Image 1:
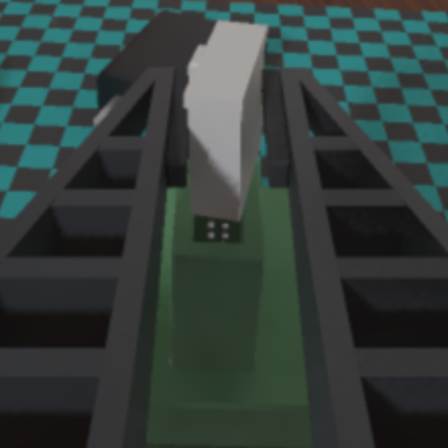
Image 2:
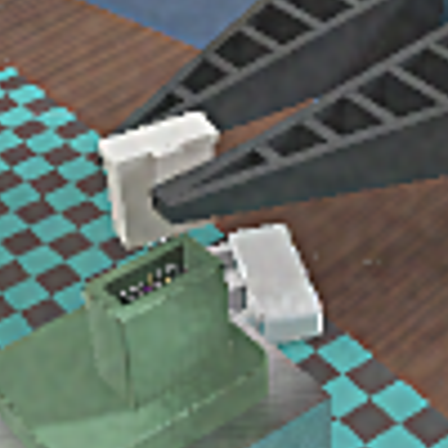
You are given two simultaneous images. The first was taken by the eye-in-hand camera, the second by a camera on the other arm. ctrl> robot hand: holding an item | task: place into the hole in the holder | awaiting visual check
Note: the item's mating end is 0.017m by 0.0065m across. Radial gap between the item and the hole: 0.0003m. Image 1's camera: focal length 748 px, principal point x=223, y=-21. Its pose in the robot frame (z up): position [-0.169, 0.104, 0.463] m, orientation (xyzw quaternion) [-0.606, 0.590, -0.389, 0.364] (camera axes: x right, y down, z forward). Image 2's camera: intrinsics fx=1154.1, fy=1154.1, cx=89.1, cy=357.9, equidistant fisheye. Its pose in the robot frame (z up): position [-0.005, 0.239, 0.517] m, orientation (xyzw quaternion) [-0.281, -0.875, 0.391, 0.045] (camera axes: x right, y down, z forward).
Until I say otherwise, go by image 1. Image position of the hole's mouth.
x=218, y=198
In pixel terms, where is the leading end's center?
x=228, y=176
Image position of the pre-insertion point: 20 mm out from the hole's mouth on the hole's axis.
x=224, y=86
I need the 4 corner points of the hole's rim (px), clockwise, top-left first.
x=196, y=159, x=241, y=160, x=244, y=243, x=192, y=241
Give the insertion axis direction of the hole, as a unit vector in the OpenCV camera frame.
[-0.04, 0.90, 0.43]
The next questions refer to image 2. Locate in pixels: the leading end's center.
x=166, y=226
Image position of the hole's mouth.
x=153, y=274
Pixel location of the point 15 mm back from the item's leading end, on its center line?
x=159, y=158
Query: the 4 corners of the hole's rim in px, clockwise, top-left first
x=101, y=286, x=182, y=243, x=205, y=262, x=123, y=306
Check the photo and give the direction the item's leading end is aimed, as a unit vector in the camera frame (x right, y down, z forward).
[0.12, 0.69, 0.72]
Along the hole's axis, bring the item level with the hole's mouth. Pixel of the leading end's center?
x=170, y=260
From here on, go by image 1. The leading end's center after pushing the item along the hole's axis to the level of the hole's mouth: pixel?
x=226, y=219
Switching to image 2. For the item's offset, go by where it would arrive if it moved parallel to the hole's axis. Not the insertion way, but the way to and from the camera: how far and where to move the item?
3 mm closer to the camera
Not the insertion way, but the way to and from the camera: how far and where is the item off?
3 mm too far from the camera
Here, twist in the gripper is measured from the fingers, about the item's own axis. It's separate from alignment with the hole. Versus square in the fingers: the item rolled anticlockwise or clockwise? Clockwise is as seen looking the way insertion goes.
clockwise
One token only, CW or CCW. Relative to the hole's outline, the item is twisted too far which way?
CW
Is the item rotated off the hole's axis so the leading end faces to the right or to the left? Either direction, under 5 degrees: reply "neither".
neither
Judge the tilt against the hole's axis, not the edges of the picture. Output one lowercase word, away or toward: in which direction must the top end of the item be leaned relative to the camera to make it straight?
away
